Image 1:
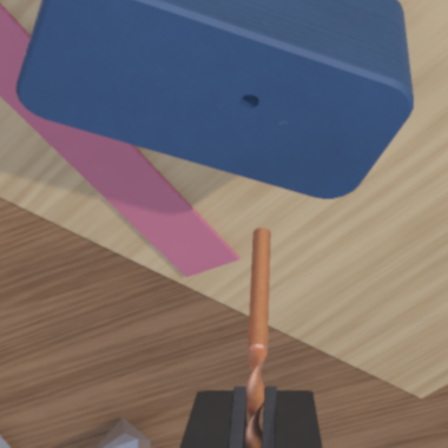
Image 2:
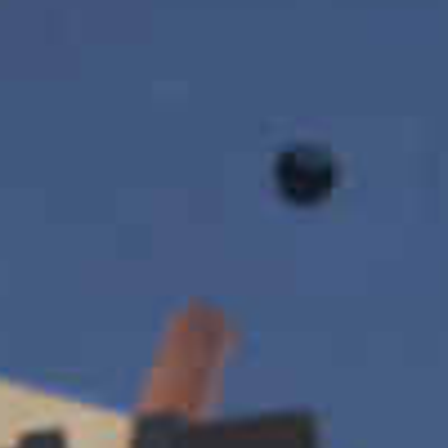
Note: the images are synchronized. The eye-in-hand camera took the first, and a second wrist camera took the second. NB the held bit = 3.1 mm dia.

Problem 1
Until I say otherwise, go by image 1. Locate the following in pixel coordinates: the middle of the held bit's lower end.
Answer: (262, 232)

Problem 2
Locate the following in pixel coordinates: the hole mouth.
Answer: (249, 101)

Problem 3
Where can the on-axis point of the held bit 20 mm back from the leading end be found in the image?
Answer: (258, 328)

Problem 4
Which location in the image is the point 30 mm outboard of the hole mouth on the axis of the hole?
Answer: (243, 219)

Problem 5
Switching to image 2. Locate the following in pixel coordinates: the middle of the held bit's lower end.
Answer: (198, 333)

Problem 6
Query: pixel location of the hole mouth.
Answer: (304, 175)

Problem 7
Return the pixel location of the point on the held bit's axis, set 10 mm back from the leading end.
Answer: (180, 390)

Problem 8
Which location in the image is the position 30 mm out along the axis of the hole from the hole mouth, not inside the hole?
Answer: (269, 276)

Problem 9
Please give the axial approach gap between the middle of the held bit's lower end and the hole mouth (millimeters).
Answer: 34.0

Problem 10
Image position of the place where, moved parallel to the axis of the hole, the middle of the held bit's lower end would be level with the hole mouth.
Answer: (249, 210)

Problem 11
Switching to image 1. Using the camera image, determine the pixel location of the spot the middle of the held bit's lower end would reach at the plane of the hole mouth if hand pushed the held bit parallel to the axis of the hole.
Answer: (267, 96)

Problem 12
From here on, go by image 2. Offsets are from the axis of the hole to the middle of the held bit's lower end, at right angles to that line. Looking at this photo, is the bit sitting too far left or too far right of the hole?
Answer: It's sitting too far left.

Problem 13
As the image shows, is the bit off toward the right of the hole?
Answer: No

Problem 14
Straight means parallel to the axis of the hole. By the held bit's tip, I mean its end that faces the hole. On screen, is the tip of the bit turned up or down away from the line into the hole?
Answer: up

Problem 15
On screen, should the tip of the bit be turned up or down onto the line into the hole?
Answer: down

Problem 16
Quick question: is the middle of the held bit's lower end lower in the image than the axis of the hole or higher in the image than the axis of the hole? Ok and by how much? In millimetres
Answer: 2.0 mm lower

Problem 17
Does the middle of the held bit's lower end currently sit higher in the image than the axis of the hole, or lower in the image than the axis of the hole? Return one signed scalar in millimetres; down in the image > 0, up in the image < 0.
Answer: 2.0

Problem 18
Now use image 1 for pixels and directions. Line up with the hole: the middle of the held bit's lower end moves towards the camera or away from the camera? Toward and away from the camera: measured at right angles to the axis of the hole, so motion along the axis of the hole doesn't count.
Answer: Away
